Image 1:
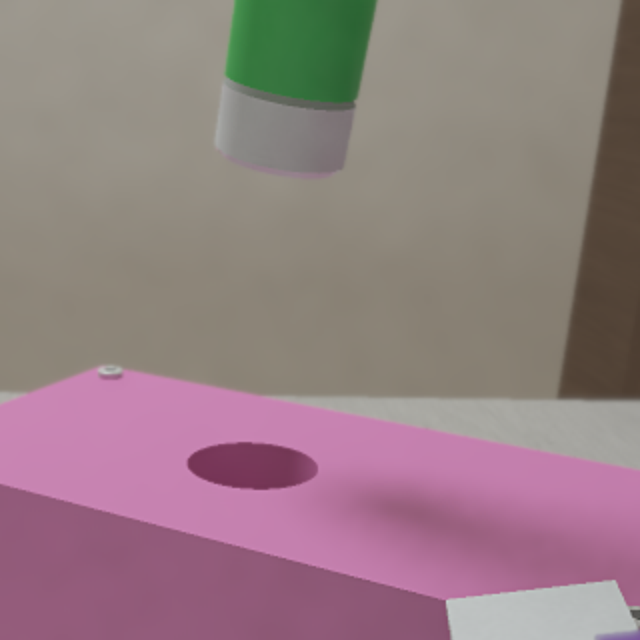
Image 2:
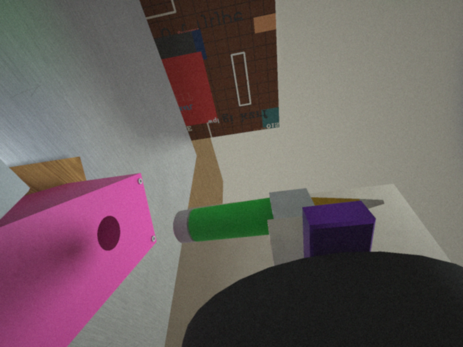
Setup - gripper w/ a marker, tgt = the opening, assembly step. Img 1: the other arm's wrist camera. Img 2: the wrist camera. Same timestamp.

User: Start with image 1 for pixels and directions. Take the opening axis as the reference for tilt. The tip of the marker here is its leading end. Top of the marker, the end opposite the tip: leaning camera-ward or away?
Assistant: Camera-ward
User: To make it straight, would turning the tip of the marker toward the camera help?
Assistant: Yes
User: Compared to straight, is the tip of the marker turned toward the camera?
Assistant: No
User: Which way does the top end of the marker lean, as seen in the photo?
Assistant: Right
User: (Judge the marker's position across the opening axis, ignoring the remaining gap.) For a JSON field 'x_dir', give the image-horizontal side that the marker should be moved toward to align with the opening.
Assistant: left
